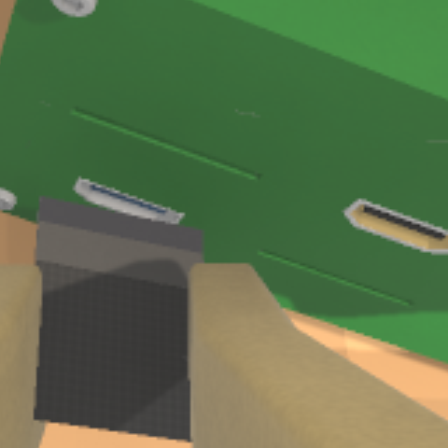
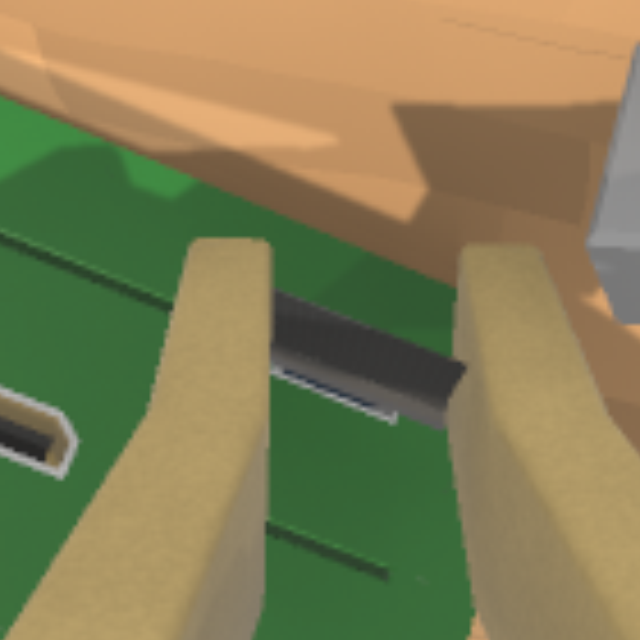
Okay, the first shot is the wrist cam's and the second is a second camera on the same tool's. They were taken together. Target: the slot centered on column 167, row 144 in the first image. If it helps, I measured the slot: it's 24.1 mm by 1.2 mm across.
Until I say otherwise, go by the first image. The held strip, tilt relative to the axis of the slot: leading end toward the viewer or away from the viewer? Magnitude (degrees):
10° away
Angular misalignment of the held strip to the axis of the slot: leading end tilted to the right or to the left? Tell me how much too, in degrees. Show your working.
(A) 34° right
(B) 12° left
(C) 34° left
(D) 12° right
Leading end at [123, 214]
30 mm back along its center line: [119, 419]
If it were straight, that would be at [64, 424]
The difference has a component of 51.0 px to the right
At about 8.23 px/mm, that's 51.0 / 8.23 = 6.2 mm
Its tail end leans asin(6.2 / 30) = 12° that way, so its leading end points to the left
Answer: B
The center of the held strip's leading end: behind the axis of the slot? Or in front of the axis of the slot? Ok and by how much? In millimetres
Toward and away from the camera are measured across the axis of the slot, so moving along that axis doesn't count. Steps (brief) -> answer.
The first image: leading end at [123, 214], slot at [167, 144]
The second image: leading end at [345, 390], slot at [288, 534]
Let g be the gap along the axis, d the offset away from the first image's camera, and s the offset to the right in the first image
s ≈ -3.1 mm
In the first image it looks 10.7 mm out along the axis: 0.86 g + 0.51 d + 0.01 s = 10.7
In the second image it looks -7.2 mm across the axis (down is positive): -0.6 d - 0.8 s = -7.2
Solving: g = 2.9 mm, d = 16.1 mm
Answer: 16.1 mm behind
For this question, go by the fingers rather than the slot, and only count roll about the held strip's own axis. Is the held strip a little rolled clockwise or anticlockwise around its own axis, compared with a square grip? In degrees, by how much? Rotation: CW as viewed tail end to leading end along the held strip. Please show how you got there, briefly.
Across its leading end, its midline runs from [44, 197] to [198, 229]
Square in the fingers, that would run from [41, 214] to [204, 213]
So it's rolled about 21° clockwise
Answer: 21° clockwise
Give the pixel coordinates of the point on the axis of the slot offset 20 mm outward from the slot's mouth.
[128, 290]
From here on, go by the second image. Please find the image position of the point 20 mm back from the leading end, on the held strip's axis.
[356, 351]
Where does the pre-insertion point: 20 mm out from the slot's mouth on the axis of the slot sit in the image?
[340, 484]
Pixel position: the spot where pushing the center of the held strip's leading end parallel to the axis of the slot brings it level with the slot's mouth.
[337, 398]
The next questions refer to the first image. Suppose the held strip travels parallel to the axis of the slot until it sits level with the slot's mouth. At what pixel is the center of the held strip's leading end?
[128, 195]
